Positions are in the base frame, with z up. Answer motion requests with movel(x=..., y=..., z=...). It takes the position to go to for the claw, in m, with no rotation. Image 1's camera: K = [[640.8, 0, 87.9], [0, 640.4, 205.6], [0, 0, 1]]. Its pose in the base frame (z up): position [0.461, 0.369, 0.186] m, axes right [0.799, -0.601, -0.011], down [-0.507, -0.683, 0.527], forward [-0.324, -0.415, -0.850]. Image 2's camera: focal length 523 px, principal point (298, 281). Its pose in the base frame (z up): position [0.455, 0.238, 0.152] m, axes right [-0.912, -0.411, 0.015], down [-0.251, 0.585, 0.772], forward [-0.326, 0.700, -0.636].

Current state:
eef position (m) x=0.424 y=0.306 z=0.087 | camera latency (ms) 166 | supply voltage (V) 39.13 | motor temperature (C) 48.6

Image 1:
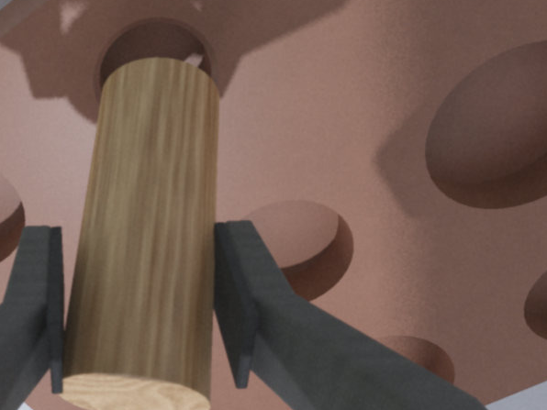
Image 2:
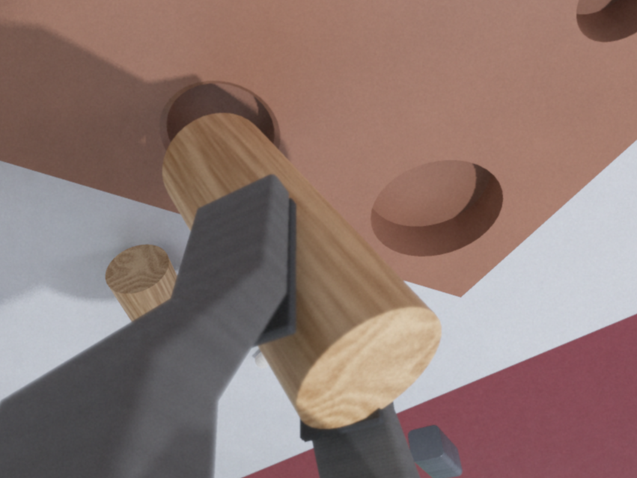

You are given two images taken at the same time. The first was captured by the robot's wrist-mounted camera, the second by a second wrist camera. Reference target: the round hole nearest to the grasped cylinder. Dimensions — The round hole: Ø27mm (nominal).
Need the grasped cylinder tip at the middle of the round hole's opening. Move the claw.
movel(x=0.424, y=0.306, z=0.075)
